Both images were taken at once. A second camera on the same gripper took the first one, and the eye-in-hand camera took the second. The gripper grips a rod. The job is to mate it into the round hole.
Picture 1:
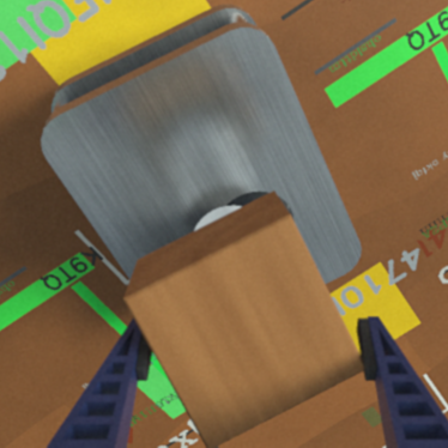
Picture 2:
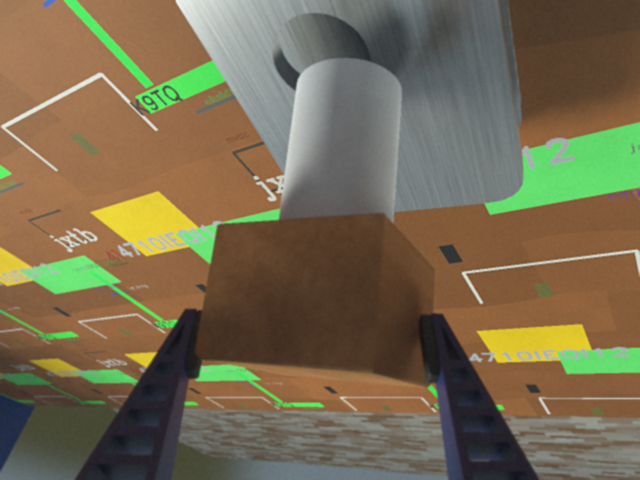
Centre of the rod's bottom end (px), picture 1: (232, 246)
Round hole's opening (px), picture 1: (255, 226)
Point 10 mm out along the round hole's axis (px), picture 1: (261, 242)
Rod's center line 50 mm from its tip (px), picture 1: (242, 302)
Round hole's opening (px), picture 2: (320, 60)
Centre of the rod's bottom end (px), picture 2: (348, 91)
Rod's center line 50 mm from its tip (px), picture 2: (329, 285)
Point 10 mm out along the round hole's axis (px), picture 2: (312, 84)
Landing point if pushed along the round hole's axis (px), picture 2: (355, 66)
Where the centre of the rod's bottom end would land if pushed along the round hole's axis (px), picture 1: (227, 229)

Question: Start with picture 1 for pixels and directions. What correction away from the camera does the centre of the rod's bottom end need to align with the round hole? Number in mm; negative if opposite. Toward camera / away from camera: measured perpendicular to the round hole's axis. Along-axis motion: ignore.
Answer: 2.6

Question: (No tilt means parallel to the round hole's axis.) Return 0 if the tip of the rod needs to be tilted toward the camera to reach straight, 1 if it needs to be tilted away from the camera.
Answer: 0

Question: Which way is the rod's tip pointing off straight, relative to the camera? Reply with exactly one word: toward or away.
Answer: away

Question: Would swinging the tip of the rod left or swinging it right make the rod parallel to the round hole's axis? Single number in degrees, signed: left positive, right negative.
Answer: 1

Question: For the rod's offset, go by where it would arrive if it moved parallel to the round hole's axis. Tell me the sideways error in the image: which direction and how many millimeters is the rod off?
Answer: Left, 9.1 mm

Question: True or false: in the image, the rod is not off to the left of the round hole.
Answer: False

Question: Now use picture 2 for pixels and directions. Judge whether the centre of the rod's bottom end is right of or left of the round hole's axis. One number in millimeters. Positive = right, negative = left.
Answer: 9.3

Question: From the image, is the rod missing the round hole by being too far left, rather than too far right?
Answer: No
